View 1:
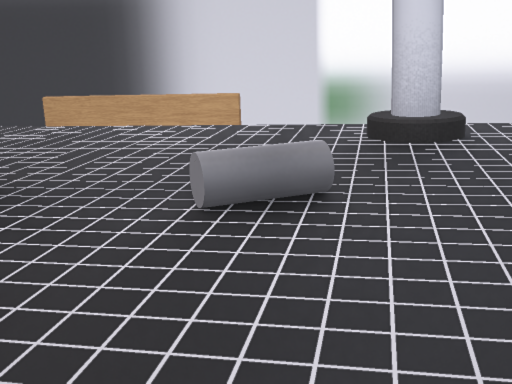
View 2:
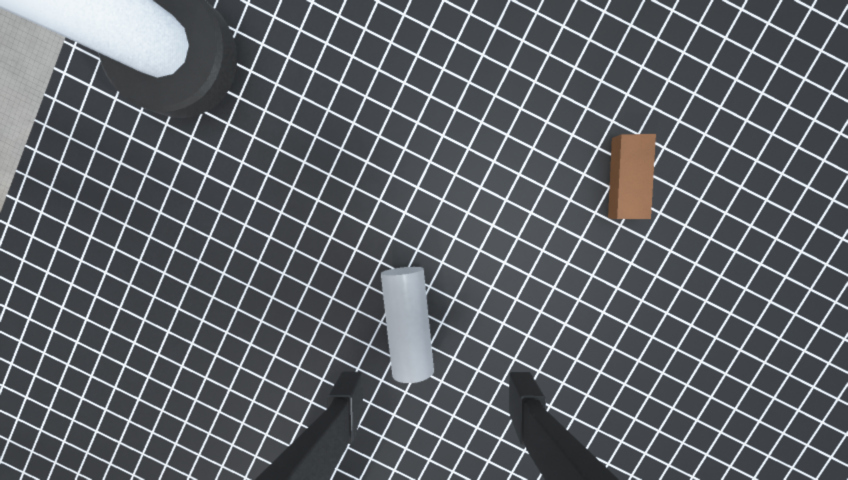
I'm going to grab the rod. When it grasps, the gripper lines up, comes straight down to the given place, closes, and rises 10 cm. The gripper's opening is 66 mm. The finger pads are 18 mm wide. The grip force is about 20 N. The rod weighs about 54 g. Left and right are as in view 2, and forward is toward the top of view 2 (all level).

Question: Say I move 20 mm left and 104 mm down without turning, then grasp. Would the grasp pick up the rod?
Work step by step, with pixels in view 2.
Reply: Open fingertips: (364, 319) and (451, 319)
Their height above the table: 10 mm
Way in: clear.
The fingers overlap it by 22 mm from their tips.
Width at the pads: 32 mm
Once gripped, the pads press on it about 5° from head-on.
Weight: about 54 g
Center of mass: (407, 322), 0 mm horizontally from the middle of where it's gripped
The pads can hold that.
Answer: Yes
